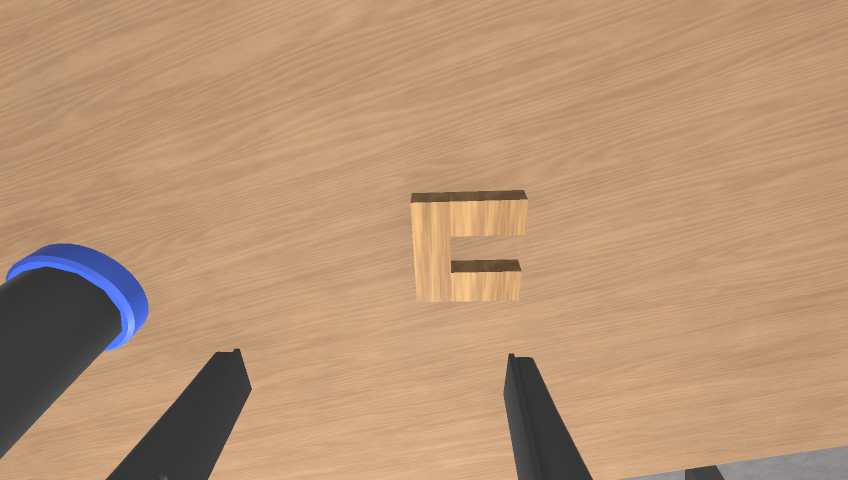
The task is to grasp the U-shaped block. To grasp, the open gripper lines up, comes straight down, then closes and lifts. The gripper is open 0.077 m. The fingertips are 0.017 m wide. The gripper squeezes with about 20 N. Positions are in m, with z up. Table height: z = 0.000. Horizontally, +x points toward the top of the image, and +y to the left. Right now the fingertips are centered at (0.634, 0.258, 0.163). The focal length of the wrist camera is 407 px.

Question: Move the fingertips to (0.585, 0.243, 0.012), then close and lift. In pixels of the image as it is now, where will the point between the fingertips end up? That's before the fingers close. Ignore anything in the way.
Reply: (430, 249)

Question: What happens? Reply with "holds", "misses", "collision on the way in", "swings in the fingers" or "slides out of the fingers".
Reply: holds
